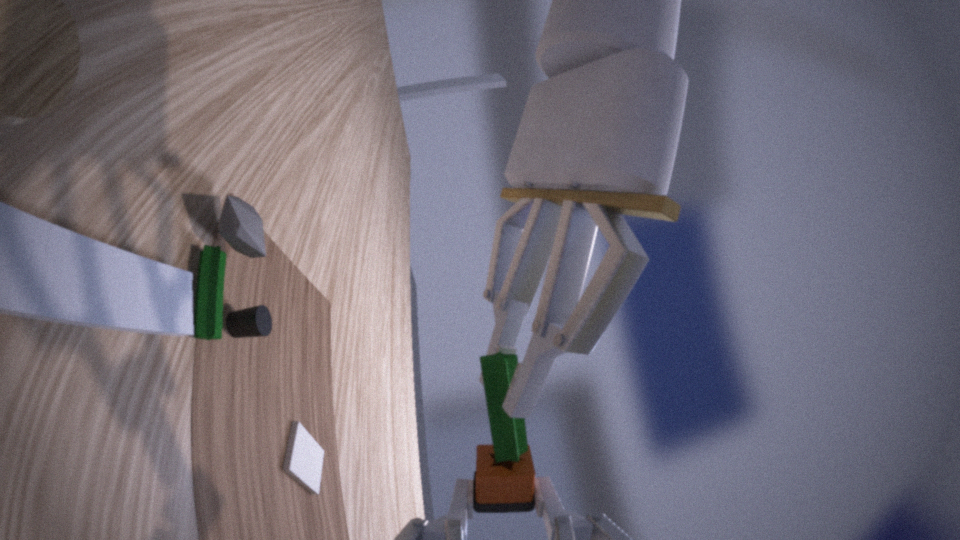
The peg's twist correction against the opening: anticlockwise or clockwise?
The twist correction is clockwise.

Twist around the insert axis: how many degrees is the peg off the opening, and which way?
4°, counterclockwise

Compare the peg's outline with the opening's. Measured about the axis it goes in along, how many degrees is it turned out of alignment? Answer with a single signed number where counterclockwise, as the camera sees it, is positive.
+4 degrees

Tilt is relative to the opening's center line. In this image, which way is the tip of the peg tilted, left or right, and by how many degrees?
Right, 8 degrees

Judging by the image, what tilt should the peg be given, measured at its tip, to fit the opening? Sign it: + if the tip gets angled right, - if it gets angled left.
-8°

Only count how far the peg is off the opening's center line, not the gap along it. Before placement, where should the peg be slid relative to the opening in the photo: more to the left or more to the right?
It should be slid more to the left.

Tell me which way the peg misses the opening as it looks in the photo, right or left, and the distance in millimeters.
Right, 3 millimeters

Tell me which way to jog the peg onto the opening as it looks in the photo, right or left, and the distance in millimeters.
Left, 3 millimeters

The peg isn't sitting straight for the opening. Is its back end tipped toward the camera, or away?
Away

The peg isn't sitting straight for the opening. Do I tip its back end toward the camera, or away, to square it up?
Toward

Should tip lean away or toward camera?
away

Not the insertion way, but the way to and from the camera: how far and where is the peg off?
2 mm too far from the camera

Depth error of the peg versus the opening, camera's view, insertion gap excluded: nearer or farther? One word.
farther

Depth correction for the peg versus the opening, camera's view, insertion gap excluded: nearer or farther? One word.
nearer
